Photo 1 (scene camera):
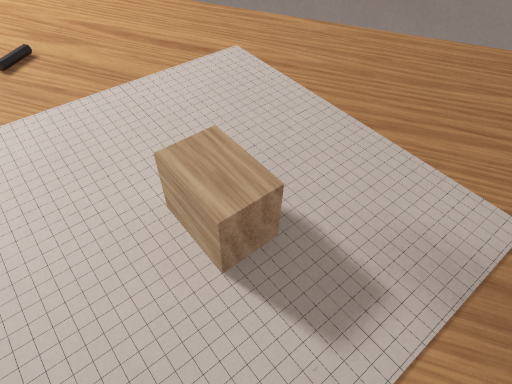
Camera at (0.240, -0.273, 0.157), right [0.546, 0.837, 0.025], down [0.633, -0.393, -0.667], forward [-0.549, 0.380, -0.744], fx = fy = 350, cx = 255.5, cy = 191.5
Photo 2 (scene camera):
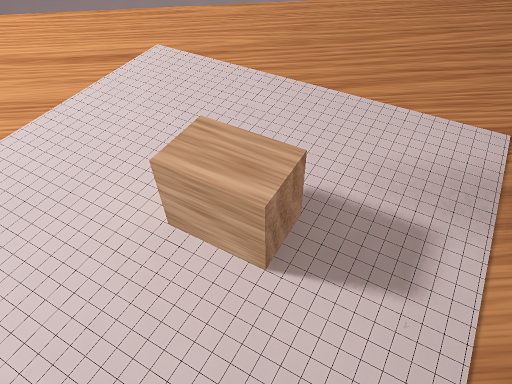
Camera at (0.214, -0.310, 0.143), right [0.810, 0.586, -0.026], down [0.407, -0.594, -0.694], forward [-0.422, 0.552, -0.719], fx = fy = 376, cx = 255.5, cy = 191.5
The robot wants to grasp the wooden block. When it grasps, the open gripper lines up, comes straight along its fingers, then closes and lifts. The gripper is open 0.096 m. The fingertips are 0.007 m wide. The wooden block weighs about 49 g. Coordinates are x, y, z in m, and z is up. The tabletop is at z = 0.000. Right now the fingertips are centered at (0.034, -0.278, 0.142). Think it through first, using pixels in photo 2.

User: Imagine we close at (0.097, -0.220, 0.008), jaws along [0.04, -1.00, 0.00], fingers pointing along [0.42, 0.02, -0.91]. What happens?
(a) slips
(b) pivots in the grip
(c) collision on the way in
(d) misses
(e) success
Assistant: Open fingertips: (109, 241) and (234, 130)
Their height above the table: 0.008 m
Way in: clear.
Between the pads: nothing. They close 0.005 m to the side of it.
Answer: d
